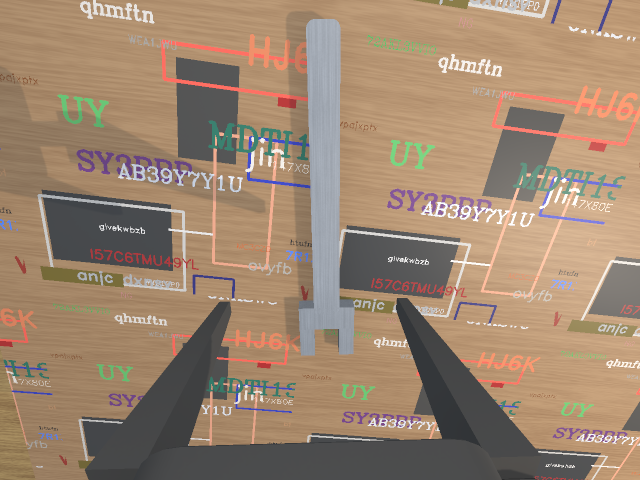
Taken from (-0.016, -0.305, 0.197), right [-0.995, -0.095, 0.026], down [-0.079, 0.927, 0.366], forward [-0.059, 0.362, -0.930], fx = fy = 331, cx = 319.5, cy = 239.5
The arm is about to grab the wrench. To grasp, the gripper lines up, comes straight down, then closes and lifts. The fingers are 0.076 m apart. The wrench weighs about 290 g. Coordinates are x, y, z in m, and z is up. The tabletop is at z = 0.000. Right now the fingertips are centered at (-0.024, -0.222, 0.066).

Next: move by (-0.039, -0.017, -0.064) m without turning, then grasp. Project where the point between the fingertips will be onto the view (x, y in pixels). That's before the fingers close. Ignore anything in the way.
(376, 230)

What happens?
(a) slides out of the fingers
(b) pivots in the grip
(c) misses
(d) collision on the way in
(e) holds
d
